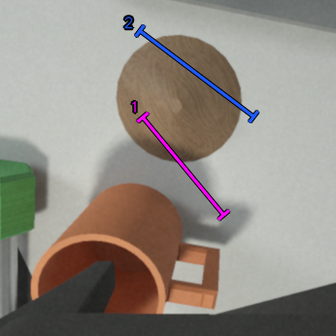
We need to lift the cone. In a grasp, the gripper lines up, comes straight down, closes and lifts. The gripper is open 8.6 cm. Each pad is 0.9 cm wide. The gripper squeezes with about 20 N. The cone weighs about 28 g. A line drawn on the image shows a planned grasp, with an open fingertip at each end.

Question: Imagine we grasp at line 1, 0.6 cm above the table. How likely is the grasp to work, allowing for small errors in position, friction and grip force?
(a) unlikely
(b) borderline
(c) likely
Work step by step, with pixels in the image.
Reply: Open fingertips: [142, 117] and [223, 214]
Way in: a finger hits the cone at [144, 115].
Answer: a
